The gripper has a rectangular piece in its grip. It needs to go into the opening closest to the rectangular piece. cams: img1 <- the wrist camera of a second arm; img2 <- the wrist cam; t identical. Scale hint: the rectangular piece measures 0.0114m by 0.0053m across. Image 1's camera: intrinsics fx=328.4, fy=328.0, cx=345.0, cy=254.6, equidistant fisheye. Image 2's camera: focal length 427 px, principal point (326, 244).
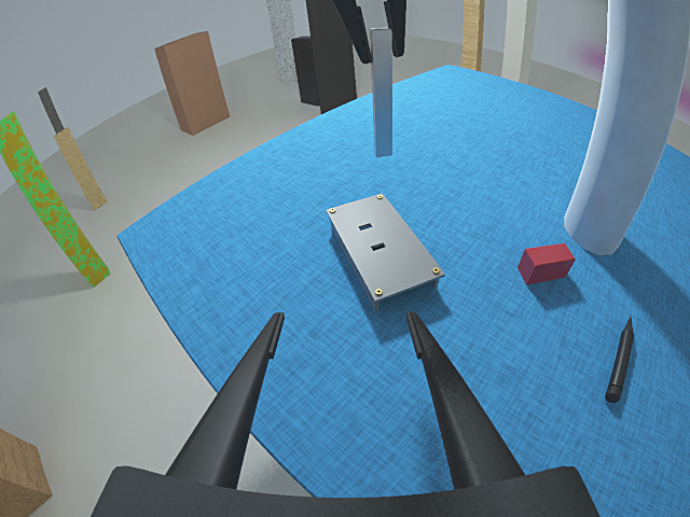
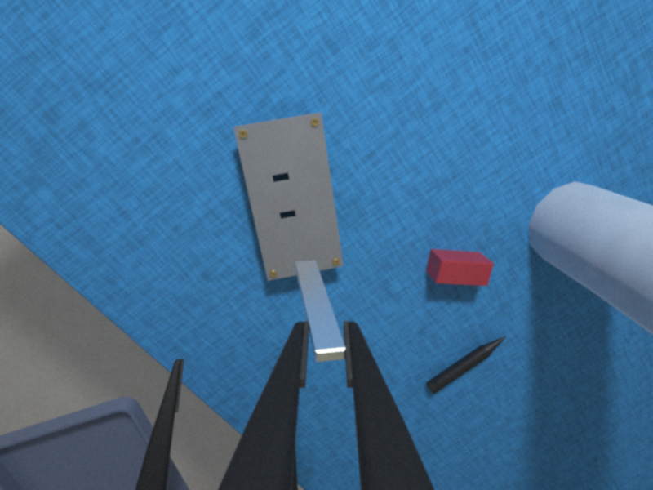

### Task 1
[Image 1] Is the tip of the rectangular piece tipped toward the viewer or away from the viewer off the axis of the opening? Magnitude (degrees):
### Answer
1 degree toward
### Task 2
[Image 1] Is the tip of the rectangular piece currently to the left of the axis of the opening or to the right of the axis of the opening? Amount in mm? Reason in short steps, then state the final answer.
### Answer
Tip at (383, 155), opening at (378, 246)
Gap along the axis ≈ 88.7 mm
Pushed straight in, it lands at (384, 246)
Its miss has a component of 6.2 px to the right
Scale that way ≈ 1.17 px/mm
Offset = 6.2 / 1.17 = 5.3 mm
So: 5.3 mm right
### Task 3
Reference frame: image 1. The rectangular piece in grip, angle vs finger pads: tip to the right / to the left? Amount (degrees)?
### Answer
9 degrees left
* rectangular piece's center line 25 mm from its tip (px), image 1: (382, 121)
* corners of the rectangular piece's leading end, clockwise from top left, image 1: (375, 155), (389, 153), (390, 155), (376, 157)
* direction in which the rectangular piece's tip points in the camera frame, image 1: [0.07, 0.69, 0.72]
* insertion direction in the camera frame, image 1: [0.09, 0.69, 0.72]
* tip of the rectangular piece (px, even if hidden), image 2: (305, 264)
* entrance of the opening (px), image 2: (287, 215)
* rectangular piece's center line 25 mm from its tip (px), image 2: (310, 284)
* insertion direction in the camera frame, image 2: [-0.14, -0.36, 0.92]
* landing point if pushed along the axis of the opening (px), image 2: (294, 217)
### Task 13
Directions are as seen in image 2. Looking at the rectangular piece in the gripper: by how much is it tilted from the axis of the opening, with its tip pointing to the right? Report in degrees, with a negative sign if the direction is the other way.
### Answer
-1
